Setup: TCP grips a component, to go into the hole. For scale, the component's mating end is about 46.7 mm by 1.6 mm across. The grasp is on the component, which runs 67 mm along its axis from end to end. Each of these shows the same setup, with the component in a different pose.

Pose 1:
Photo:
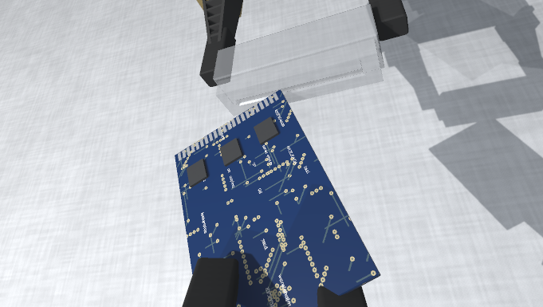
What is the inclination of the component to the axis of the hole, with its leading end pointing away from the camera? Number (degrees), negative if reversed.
10
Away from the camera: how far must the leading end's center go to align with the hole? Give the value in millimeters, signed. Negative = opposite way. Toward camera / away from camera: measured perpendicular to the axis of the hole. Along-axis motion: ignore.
-11.2
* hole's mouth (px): (296, 88)

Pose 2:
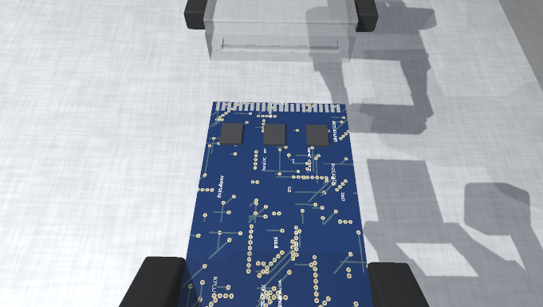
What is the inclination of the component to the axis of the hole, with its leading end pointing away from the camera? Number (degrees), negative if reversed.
0
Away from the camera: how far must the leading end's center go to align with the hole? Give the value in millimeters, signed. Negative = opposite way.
0.0
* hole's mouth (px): (280, 48)

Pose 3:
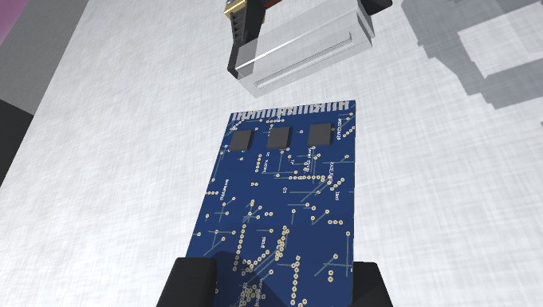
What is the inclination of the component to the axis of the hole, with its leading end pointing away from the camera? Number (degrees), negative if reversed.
-2
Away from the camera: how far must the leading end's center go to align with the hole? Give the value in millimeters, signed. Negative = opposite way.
5.8
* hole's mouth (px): (300, 65)
